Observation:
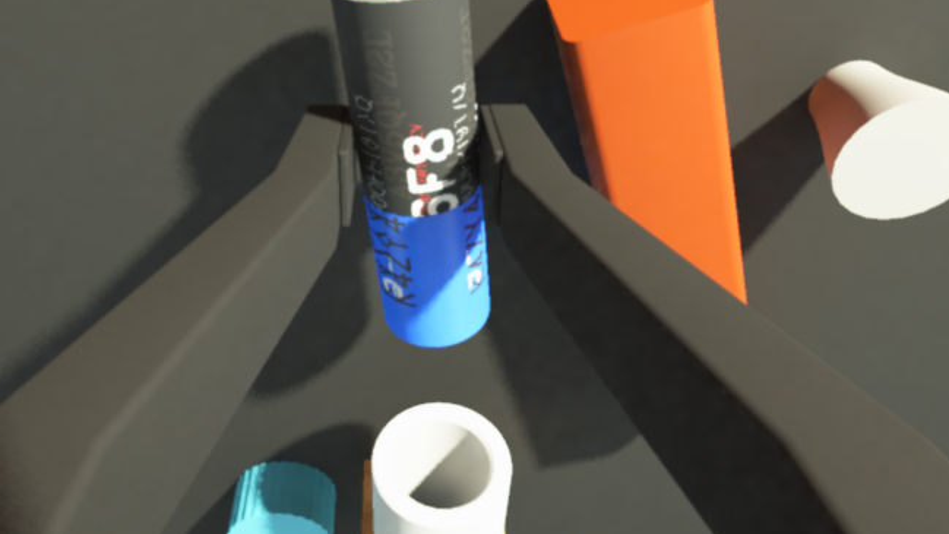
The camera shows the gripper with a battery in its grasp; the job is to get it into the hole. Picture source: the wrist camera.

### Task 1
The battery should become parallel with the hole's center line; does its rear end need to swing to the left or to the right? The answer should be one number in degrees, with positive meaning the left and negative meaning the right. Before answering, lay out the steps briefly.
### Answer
Tip at x=436, y=308
50 mm back along its center line: x=410, y=88
If it were straight, that would be at x=445, y=91
The difference has a component of 35.4 px to the left
At about 6.1 px/mm, that's 35.4 / 6.1 = 5.8 mm
Its rear end leans asin(5.8 / 50) = 7° that way, so its tip points to the right
Answer: -7
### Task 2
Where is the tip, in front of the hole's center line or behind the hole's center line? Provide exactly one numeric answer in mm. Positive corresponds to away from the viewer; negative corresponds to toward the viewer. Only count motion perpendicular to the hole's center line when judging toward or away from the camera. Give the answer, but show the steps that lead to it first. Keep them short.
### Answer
Tip at x=436, y=308, hole at x=441, y=460
Gap along the axis ≈ 39.4 mm
Pushed straight in, it lands at x=431, y=430
Its miss has a component of 29.6 px away from the viewer
Scale that way ≈ 3.91 px/mm
Offset = 29.6 / 3.91 = 7.6 mm
Answer: 7.6
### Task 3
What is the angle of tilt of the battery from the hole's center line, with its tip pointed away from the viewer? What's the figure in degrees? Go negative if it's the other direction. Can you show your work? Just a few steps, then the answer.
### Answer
Tip at x=436, y=308
50 mm back along its center line: x=410, y=88
If it were straight, that would be at x=445, y=91
The difference has a component of 3.7 px away from the viewer
At about 3.08 px/mm, that's 3.7 / 3.08 = 1.2 mm
Its rear end leans asin(1.2 / 50) = 1° that way, so its tip points toward the viewer
Answer: -1
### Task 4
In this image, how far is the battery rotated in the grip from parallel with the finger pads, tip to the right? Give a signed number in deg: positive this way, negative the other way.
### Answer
7
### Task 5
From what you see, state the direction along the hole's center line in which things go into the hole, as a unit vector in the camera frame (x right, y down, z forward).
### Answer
[0.00, 0.82, 0.57]
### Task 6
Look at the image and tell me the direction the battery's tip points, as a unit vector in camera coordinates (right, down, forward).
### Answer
[0.11, 0.83, 0.54]
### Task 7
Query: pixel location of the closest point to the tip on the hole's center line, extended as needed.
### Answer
x=447, y=338
